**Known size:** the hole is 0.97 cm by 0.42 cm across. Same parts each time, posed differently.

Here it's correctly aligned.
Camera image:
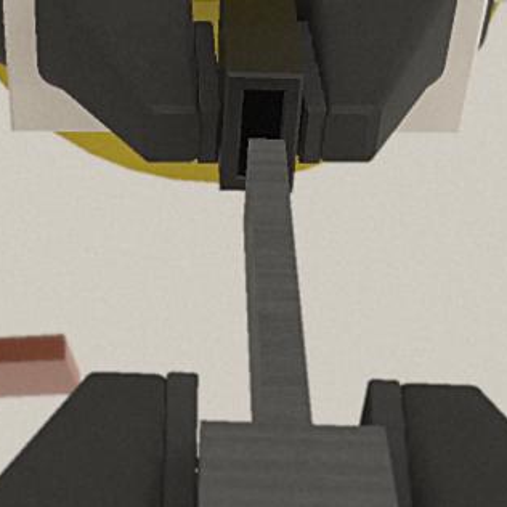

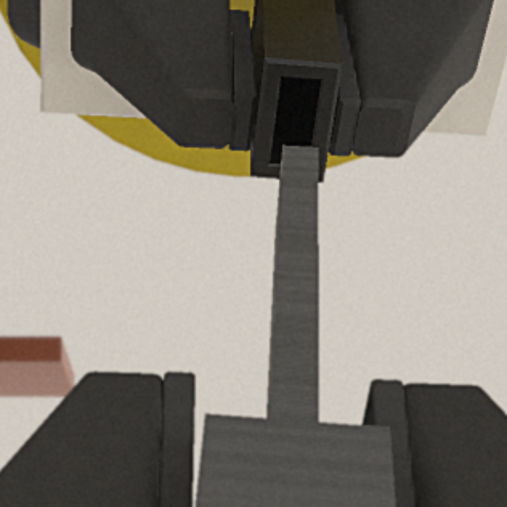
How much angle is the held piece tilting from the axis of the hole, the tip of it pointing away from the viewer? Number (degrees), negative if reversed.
1

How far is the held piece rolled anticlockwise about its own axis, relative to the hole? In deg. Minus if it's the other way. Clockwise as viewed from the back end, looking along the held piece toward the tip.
2

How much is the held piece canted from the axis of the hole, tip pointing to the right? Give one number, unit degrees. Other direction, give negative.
2
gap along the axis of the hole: 10.9 mm

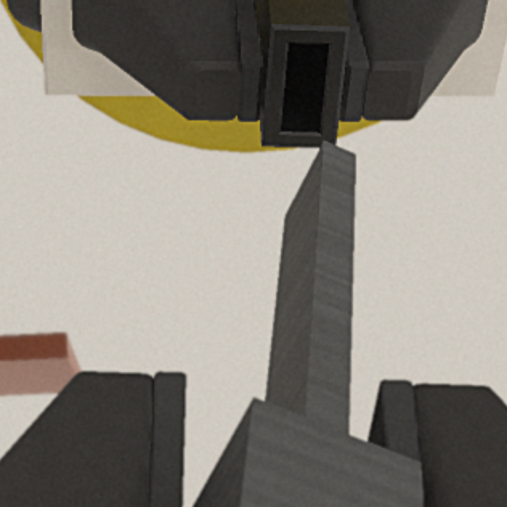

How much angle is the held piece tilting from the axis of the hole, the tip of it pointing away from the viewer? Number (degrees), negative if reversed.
1

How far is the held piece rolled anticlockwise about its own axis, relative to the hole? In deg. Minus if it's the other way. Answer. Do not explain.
-20

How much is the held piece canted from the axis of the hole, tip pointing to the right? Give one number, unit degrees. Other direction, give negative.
5
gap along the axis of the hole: 12.0 mm

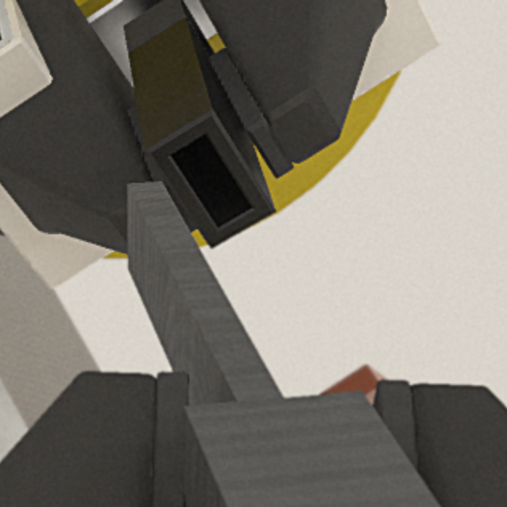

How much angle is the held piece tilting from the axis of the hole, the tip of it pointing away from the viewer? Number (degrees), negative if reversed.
2

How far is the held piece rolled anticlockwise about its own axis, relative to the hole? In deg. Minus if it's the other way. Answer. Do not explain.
-33

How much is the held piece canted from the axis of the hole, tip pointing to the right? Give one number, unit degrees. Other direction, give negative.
-7
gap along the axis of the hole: 4.8 mm

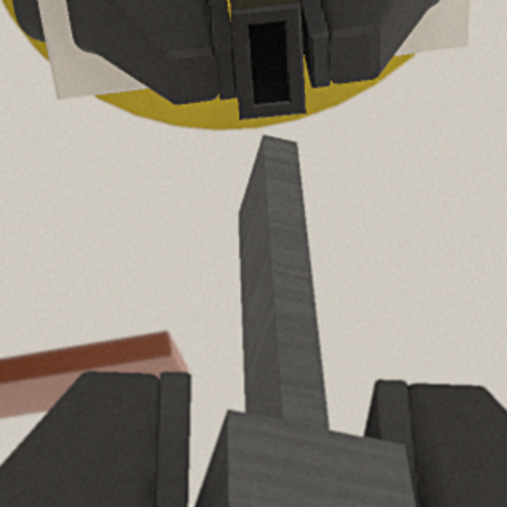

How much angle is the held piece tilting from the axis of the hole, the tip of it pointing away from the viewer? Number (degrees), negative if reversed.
0

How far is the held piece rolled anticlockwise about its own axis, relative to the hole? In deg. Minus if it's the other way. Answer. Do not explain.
-20

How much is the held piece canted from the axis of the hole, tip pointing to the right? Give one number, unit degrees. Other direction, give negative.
0
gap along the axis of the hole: 29.2 mm

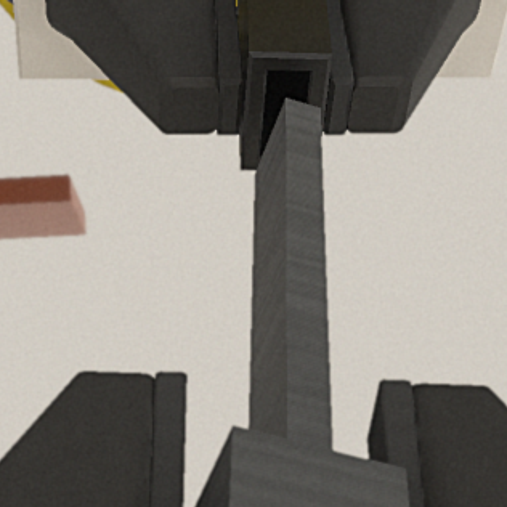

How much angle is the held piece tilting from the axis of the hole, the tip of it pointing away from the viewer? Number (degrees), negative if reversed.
0

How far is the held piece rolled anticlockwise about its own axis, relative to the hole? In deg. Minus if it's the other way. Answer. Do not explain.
-15

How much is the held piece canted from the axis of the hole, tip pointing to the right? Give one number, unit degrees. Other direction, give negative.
2
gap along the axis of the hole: 4.1 mm

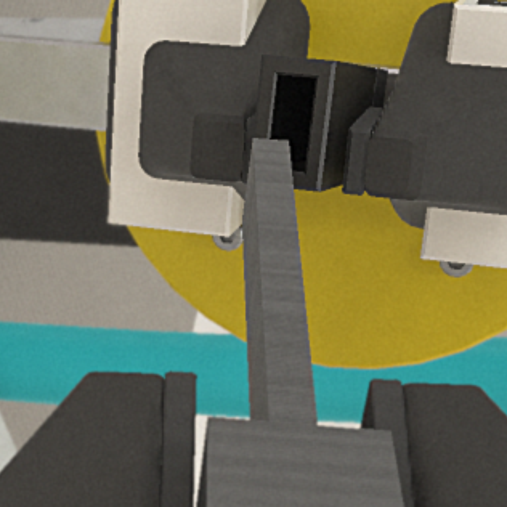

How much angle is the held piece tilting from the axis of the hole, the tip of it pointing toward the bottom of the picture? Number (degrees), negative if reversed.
-25

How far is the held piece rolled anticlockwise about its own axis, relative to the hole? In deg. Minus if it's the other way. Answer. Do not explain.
-3

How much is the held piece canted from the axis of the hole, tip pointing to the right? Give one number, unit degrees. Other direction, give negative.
-14

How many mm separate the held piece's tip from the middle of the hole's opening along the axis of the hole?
Hard to tell from nearly end-on: probably 5 to 20 mm. A side view would help.

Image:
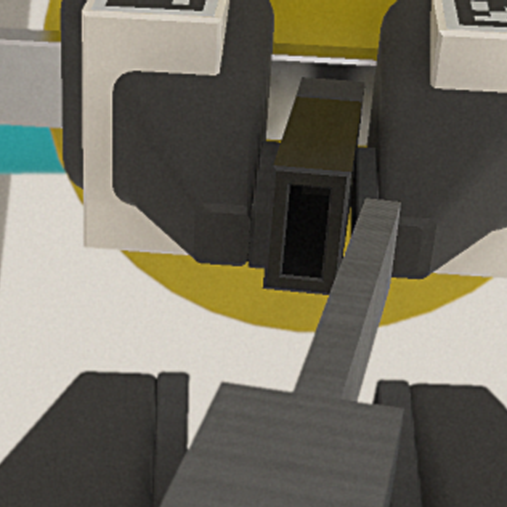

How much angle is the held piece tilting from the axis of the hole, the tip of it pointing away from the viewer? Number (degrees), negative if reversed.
-1

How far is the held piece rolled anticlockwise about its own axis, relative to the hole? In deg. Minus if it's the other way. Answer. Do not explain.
0

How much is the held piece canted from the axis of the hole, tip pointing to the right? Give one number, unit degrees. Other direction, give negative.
5
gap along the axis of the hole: 3.2 mm
